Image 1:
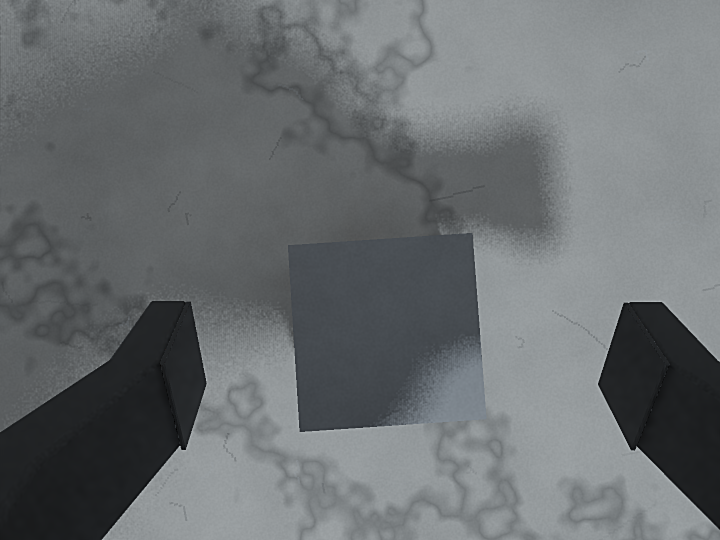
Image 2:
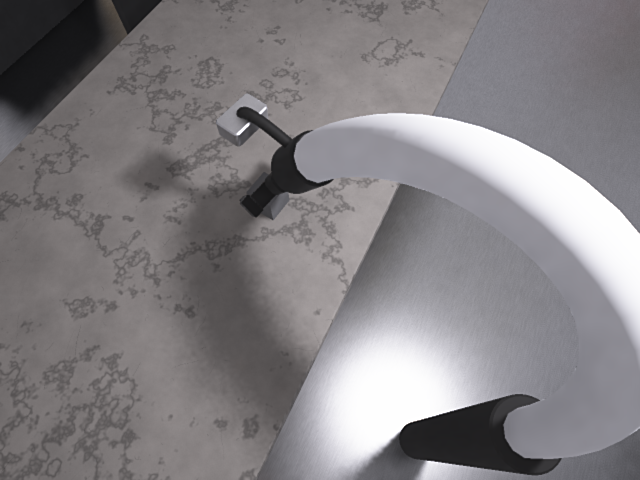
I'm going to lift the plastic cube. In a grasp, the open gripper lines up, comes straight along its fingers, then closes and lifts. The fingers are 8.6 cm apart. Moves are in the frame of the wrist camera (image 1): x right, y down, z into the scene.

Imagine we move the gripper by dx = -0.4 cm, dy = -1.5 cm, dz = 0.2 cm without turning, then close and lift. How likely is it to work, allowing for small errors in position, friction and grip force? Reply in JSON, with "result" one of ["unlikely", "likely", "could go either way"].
{"result": "unlikely"}
